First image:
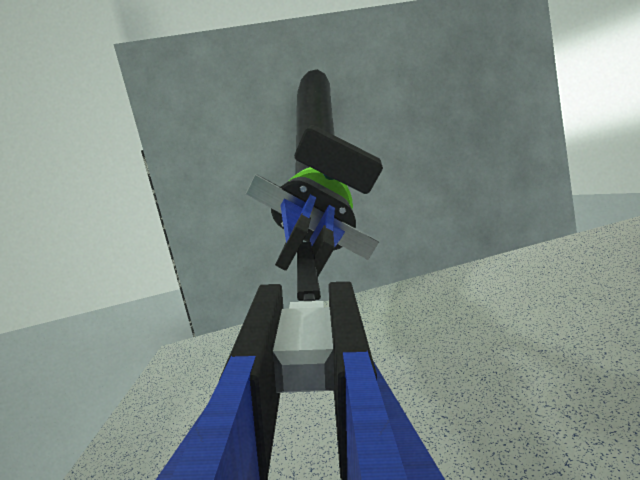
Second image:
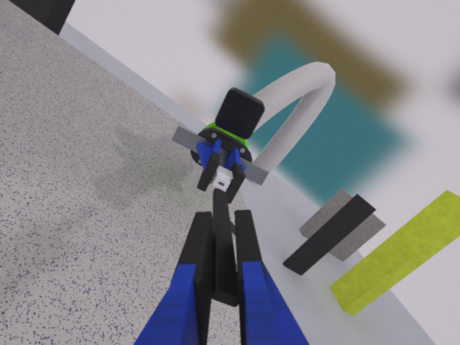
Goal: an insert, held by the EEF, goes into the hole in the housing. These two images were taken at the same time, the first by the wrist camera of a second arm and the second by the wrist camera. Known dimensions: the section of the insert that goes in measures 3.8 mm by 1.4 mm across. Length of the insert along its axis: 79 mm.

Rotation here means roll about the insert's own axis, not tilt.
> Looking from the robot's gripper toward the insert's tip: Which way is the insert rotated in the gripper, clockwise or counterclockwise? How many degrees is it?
30.7 degrees clockwise
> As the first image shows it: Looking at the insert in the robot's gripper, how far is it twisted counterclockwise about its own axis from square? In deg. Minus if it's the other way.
30.7
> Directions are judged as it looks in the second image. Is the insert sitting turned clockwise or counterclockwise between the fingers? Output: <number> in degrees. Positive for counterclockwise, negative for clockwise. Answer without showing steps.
-30.7
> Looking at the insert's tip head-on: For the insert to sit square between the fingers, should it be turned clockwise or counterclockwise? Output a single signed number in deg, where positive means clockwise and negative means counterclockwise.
30.7
